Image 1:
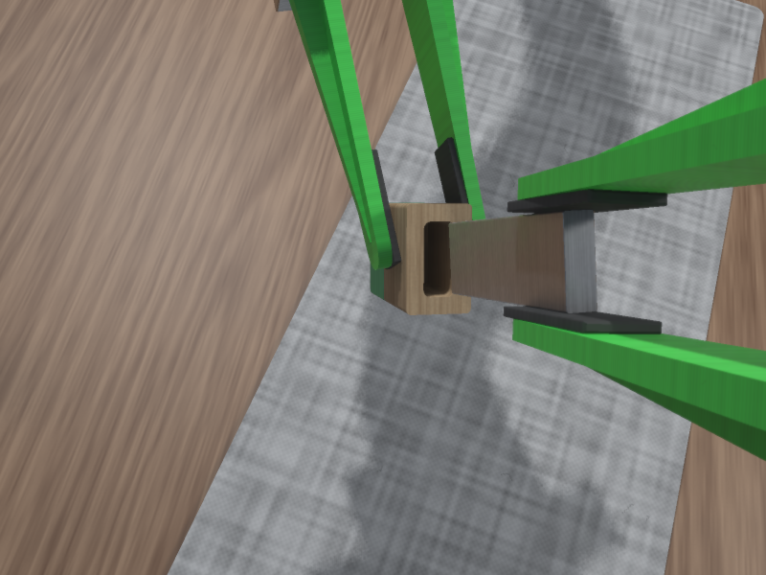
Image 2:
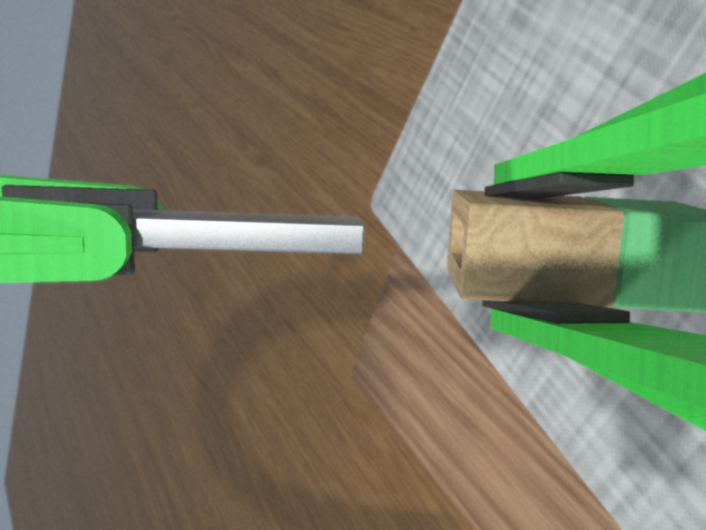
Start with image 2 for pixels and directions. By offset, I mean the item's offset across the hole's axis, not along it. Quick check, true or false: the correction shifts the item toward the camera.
False

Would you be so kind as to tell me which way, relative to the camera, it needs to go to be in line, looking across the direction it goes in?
Away from the camera

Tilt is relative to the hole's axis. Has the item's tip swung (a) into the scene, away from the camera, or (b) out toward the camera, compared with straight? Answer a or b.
a

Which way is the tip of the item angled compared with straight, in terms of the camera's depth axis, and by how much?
Away from the camera, 3°

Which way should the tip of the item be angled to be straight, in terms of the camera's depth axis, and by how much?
Toward the camera, 3°
